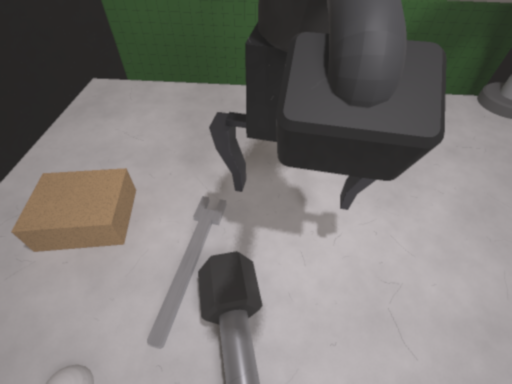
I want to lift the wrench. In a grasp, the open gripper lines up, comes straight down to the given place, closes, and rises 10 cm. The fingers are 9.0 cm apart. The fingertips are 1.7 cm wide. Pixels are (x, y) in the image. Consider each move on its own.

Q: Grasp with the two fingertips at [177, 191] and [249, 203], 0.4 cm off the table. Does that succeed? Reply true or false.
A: true

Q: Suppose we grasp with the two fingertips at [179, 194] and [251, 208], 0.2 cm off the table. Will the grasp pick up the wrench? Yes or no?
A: Yes

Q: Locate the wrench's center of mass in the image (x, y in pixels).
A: [192, 253]
